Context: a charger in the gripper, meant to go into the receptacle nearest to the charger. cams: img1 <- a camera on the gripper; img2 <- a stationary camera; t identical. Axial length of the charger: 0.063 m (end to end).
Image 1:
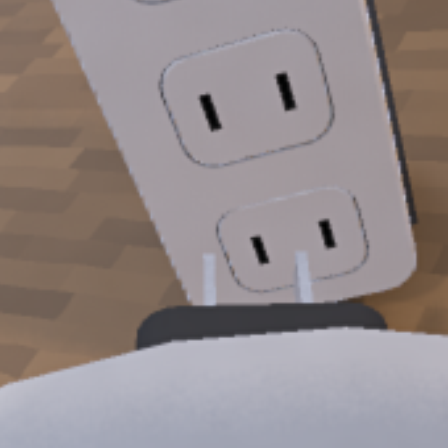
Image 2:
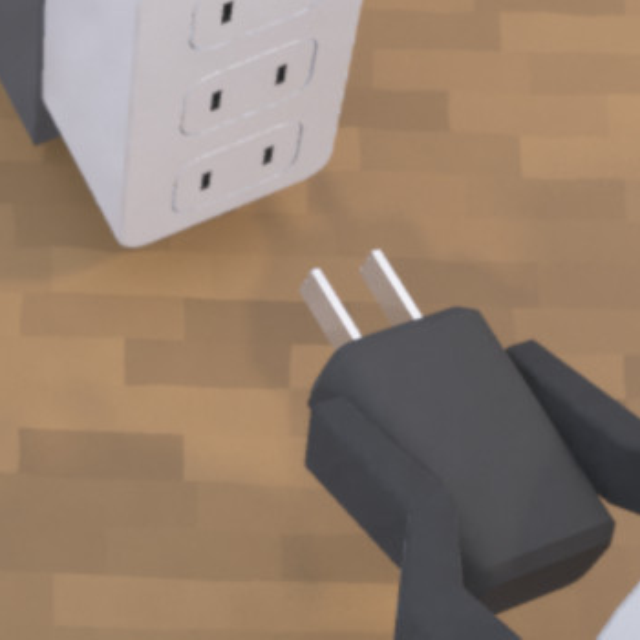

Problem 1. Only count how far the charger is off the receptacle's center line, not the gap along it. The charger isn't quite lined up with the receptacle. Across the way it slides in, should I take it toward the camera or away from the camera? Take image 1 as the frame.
toward
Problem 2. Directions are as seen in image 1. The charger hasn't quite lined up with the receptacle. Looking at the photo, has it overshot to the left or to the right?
It has overshot to the right.
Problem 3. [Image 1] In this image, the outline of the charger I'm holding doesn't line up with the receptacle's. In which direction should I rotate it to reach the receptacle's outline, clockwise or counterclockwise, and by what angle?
Counterclockwise, 17°.
